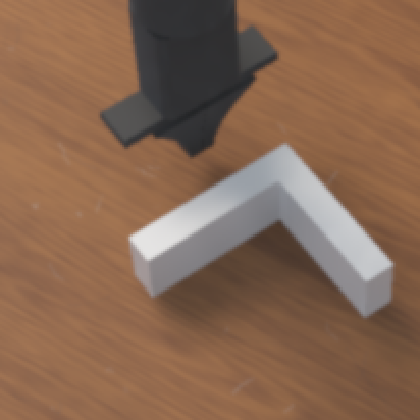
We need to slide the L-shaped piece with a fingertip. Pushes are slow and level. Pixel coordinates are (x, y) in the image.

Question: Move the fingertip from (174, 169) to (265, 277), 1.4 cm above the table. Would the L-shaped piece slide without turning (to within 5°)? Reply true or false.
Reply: false
